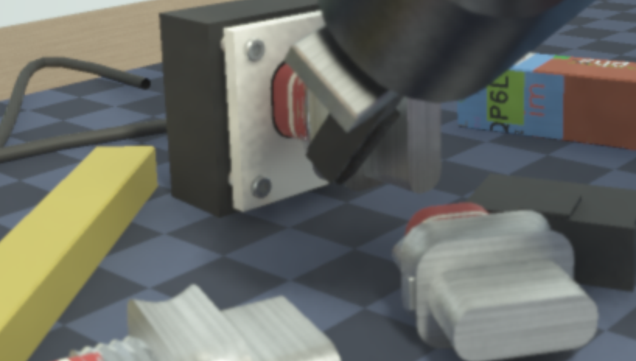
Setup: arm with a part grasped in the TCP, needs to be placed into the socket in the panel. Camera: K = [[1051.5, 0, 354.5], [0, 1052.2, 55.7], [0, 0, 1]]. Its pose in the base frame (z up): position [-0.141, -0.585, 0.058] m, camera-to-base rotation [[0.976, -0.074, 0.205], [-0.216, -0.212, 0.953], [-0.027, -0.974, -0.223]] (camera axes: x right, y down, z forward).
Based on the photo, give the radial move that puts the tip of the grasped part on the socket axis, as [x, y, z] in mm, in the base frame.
[0.1, 0.1, 0.0]
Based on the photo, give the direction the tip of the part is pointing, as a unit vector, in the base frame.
[-0.49, 0.87, 0.00]
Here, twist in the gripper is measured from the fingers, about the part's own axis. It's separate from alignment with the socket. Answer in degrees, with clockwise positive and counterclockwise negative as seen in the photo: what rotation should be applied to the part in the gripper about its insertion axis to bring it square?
-19°
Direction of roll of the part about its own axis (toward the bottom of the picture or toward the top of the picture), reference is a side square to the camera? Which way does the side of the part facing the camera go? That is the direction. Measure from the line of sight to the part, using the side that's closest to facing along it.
down
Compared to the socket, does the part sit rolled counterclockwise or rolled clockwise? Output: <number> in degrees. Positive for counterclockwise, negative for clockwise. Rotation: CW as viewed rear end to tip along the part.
0
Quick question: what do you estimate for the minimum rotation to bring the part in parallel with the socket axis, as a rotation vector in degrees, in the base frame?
[0, 0, 0]
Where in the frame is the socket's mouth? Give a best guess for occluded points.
[292, 97]
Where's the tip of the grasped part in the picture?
[292, 98]
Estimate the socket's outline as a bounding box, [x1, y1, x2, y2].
[270, 57, 313, 138]
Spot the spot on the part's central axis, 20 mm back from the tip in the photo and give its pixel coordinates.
[341, 112]
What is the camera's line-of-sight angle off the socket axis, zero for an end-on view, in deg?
41
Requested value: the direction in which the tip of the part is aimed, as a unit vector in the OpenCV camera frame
[-0.67, -0.14, 0.73]
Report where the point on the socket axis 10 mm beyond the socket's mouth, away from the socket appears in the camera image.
[316, 104]
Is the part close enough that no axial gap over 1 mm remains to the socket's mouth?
yes
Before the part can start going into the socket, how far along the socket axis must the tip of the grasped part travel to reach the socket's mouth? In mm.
0 mm
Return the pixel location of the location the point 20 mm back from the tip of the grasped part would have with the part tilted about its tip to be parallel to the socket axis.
[342, 112]
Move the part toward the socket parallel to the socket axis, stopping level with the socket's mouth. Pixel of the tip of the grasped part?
[291, 98]
